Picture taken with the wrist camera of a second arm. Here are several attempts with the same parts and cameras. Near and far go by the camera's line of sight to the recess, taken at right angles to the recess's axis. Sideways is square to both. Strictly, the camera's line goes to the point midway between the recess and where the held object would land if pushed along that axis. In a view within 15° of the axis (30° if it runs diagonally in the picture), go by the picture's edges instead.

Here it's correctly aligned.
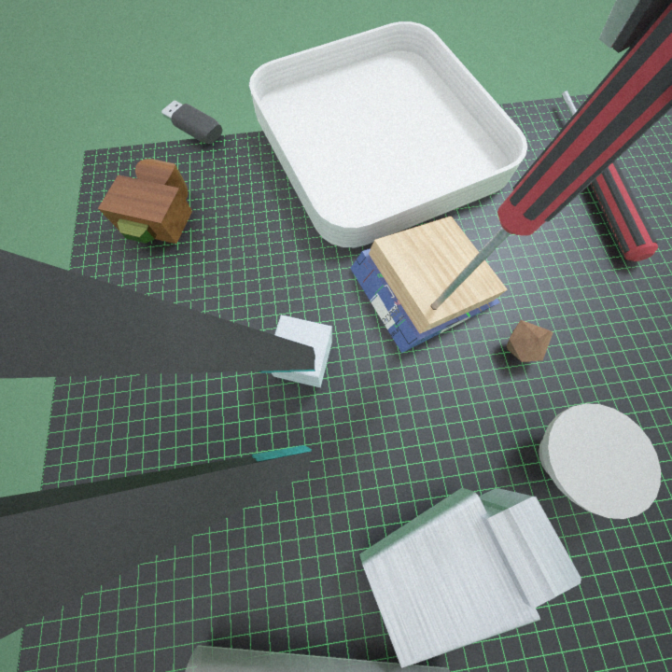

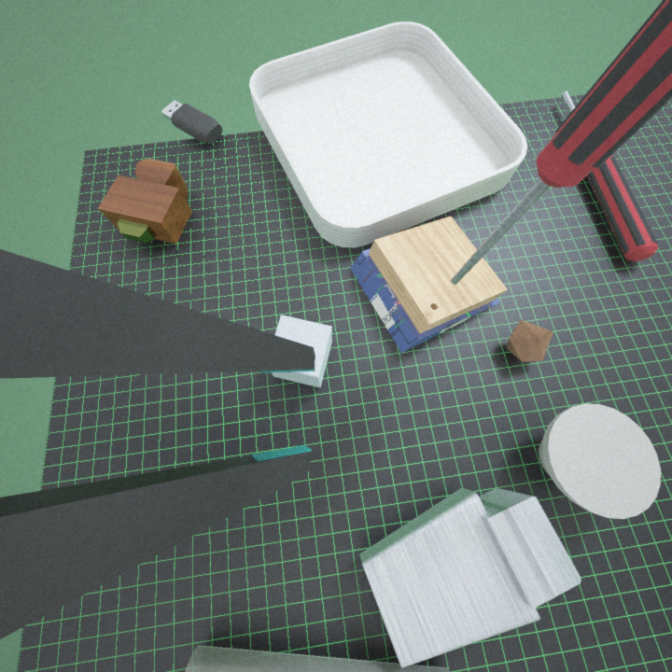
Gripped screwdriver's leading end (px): [453, 281]
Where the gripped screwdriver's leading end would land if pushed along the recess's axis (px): [436, 300]
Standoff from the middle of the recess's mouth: 1.75 cm

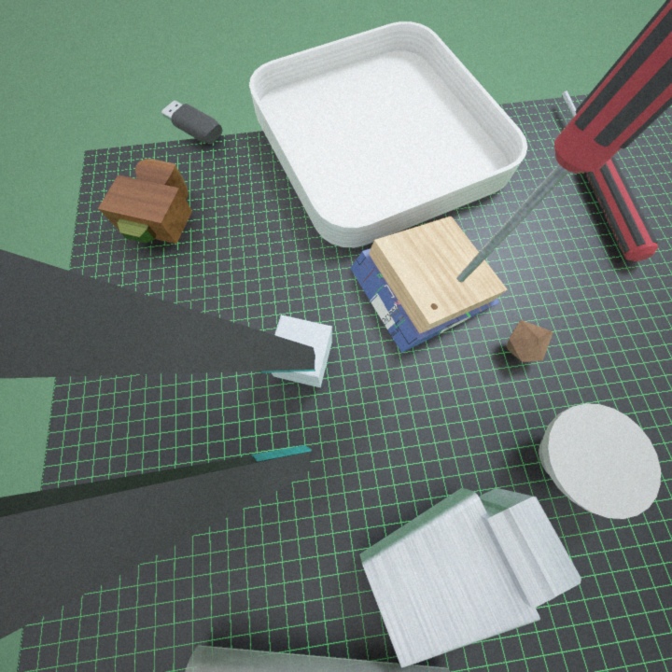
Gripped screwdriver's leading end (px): [460, 279]
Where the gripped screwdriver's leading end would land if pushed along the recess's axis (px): [434, 306]
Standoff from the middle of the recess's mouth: 2.48 cm

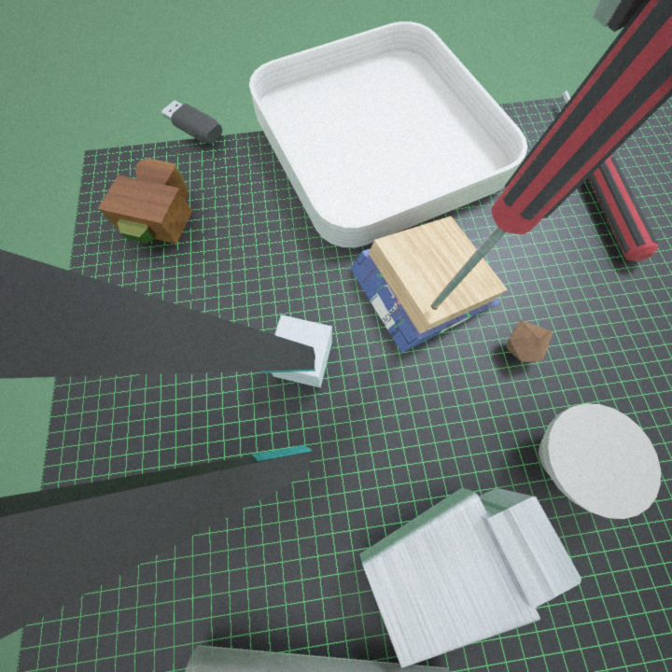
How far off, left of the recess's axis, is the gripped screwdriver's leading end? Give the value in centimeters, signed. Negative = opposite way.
0.03
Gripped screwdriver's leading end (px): [434, 305]
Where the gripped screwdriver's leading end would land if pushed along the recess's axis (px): [429, 310]
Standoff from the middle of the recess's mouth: 0.51 cm

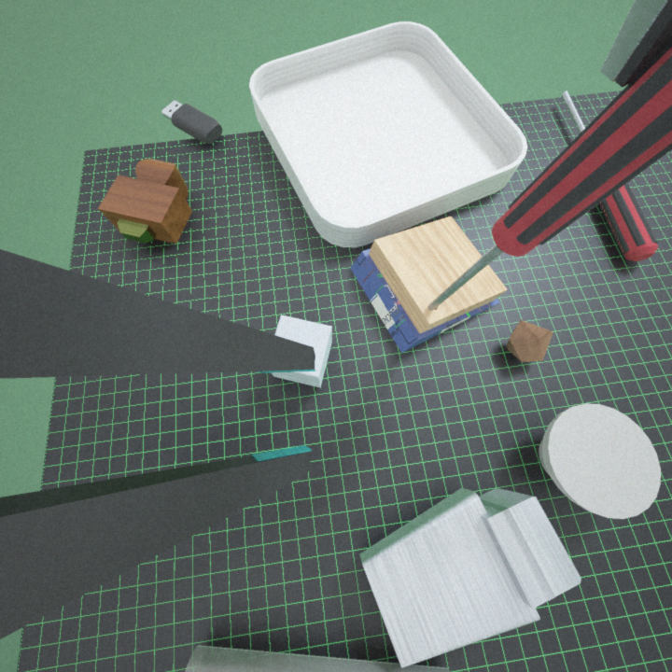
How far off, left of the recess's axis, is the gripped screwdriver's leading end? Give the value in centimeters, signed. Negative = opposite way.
0.09
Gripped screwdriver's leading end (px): [430, 307]
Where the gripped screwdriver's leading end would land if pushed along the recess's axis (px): [430, 308]
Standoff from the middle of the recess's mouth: 0.07 cm

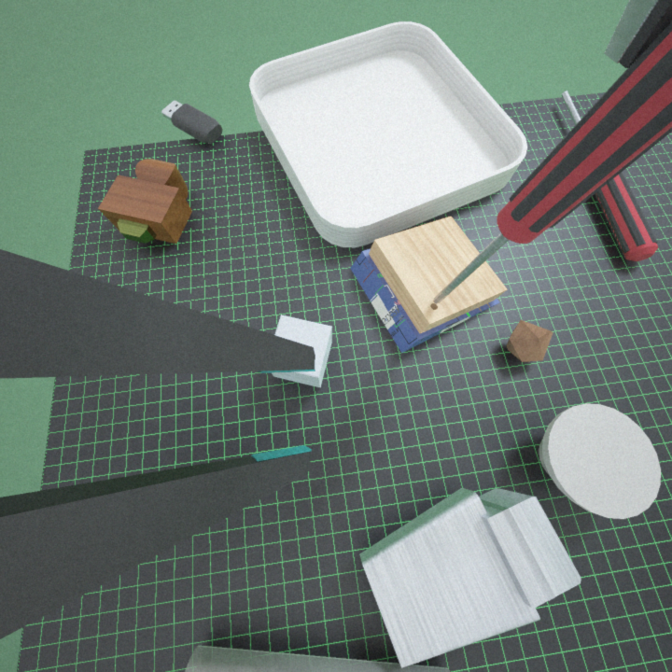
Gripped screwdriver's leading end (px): [436, 300]
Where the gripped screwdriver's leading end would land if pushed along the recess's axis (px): [434, 303]
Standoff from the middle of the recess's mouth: 0.22 cm

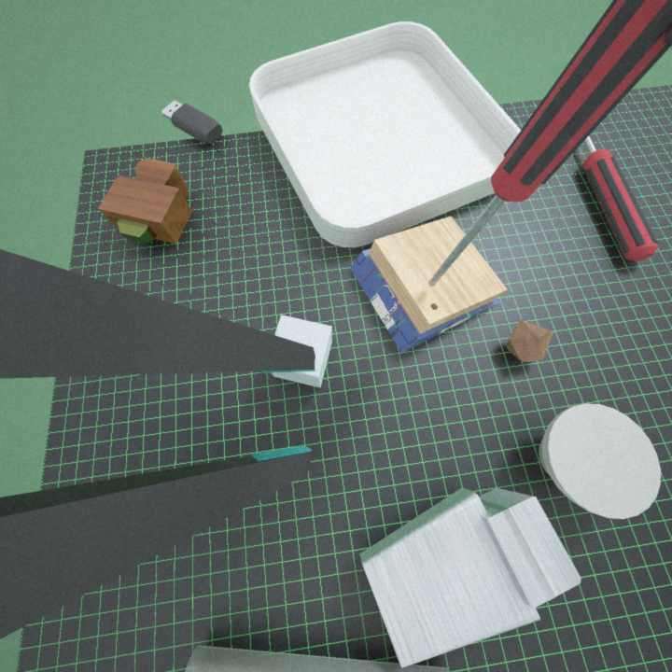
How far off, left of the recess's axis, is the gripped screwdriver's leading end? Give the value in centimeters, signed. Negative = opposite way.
0.88
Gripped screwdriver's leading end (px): [431, 283]
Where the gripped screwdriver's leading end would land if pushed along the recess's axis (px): [426, 289]
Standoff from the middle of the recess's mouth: 0.53 cm

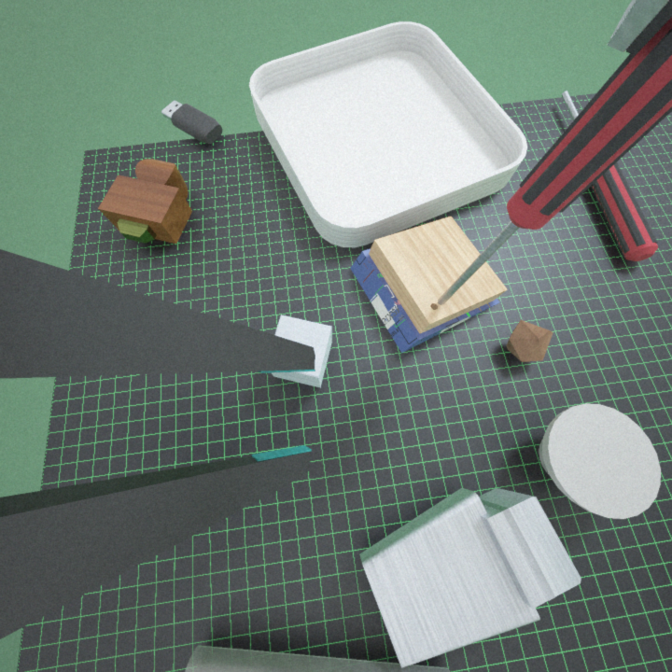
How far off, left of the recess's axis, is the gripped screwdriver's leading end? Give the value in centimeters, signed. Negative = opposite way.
-0.08
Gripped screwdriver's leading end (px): [440, 302]
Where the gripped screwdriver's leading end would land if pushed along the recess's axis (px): [438, 304]
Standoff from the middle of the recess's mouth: 0.18 cm
